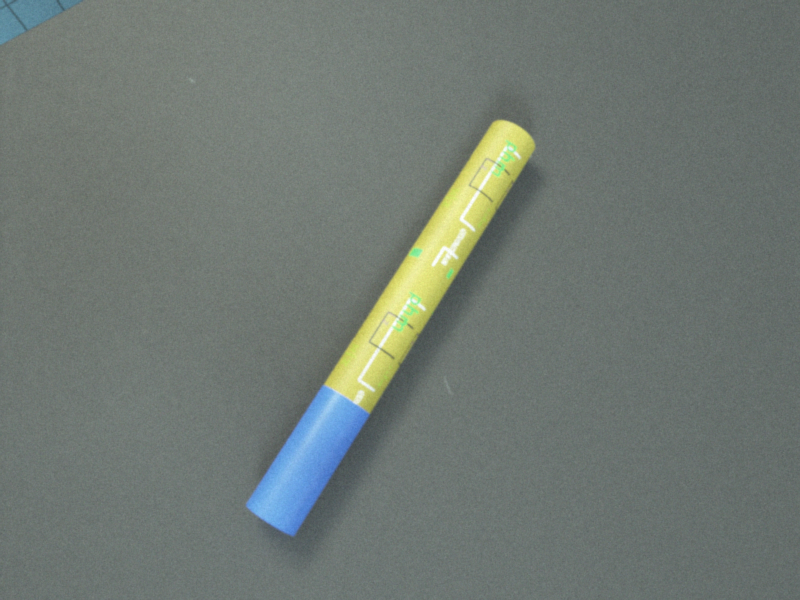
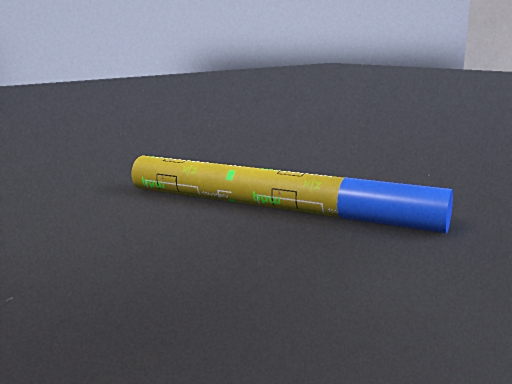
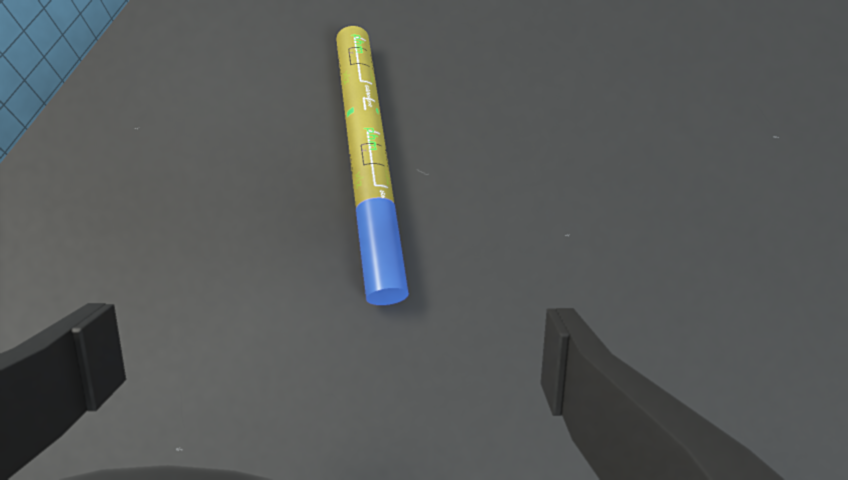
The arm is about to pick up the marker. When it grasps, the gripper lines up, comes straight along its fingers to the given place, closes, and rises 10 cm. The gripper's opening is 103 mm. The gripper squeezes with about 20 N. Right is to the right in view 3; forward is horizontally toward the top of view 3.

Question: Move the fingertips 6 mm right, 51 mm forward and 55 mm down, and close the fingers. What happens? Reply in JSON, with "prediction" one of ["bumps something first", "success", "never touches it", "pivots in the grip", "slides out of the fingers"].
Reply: {"prediction": "slides out of the fingers"}

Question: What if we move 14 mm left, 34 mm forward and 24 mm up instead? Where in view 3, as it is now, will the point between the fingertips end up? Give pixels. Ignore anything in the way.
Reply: (271, 173)

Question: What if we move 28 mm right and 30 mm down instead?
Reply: (443, 375)

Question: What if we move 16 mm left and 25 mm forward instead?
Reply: (279, 252)

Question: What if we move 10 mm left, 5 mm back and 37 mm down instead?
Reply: (314, 397)

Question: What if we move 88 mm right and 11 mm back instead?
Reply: (699, 390)

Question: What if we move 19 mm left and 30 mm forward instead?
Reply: (269, 236)
